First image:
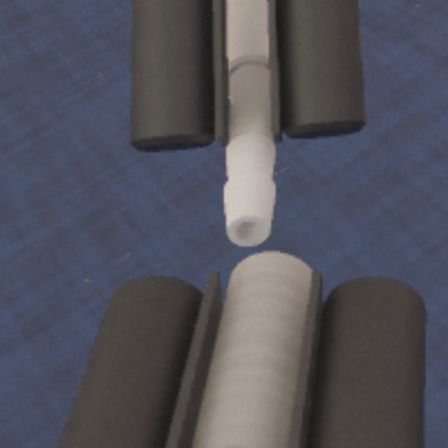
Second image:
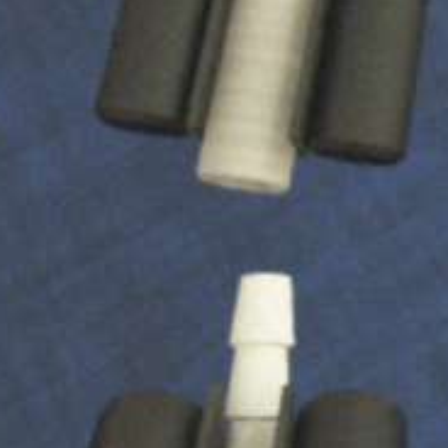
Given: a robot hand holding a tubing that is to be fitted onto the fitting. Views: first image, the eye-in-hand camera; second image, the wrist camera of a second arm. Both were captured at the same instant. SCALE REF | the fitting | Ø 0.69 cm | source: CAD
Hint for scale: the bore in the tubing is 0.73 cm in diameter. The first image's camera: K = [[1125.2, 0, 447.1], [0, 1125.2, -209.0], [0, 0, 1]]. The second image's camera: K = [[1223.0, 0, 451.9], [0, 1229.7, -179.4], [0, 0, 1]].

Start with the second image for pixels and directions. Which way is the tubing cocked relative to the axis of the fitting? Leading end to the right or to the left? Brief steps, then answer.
Leading end at (241, 184)
20 mm back along its center line: (275, 16)
If it were straight, that would be at (254, 18)
The difference has a component of 20.5 px to the right
At about 8.19 px/mm, that's 20.5 / 8.19 = 2.5 mm
Its back end leans asin(2.5 / 20) = 7° that way, so its leading end points to the left
Final answer: left

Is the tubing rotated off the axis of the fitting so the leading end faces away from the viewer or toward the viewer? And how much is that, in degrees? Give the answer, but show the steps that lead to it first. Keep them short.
Leading end at (241, 184)
20 mm back along its center line: (275, 16)
If it were straight, that would be at (254, 18)
The difference has a component of 4.6 px toward the viewer
At about 2.71 px/mm, that's 4.6 / 2.71 = 1.7 mm
Its back end leans asin(1.7 / 20) = 5° that way, so its leading end points away from the viewer
Final answer: away, 5°

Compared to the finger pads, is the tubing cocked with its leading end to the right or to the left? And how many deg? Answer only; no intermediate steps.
0°

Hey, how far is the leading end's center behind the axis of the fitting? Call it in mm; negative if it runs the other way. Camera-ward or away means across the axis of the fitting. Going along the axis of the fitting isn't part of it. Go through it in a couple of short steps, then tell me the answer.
The second image: leading end at (241, 184), fitting at (266, 278)
The first image: leading end at (274, 284), fitting at (248, 231)
Let g be the gap along the axis, d the offset away from the second image's camera, and s the offset to the right in the second image
s ≈ -3.5 mm
In the second image it looks 10.1 mm out along the axis: 0.99 g - 0.14 d = 10.1
In the first image it looks 6.1 mm out along the axis: 0.73 g + 0.67 d + 0.15 s = 6.1
Solving: g = 10.1 mm, d = -1.1 mm
Final answer: -1.1
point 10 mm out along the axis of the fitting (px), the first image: (247, 295)
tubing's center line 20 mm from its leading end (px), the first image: (247, 433)
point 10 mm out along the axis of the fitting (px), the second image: (271, 187)
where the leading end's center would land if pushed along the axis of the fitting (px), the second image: (234, 276)
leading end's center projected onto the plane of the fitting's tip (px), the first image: (274, 220)
